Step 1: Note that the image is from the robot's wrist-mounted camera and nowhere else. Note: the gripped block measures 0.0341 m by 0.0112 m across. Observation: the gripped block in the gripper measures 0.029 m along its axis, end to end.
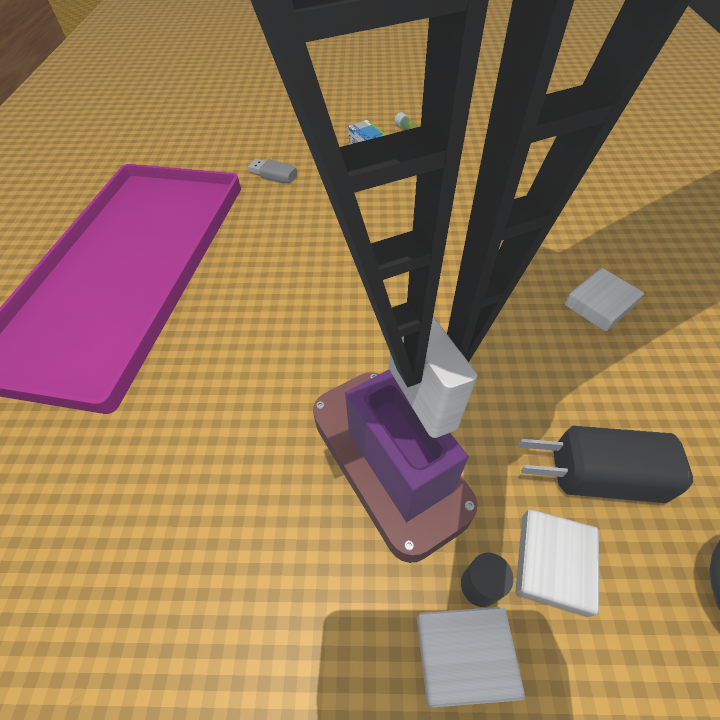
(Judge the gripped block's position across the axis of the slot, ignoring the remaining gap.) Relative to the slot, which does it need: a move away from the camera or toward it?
toward

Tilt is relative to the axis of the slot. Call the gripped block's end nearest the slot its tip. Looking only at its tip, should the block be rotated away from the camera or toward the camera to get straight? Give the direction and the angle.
Away from the camera, 5°

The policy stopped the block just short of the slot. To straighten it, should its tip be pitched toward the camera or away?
Its tip should be pitched away from the camera.

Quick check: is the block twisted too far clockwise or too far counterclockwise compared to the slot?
clockwise

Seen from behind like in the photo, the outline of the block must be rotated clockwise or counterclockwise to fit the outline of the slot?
counterclockwise

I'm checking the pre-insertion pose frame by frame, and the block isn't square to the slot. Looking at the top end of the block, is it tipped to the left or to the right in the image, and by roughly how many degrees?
To the right, about 2°

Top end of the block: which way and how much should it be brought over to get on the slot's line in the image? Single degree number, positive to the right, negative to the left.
-2°

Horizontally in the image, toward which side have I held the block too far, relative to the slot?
The right.
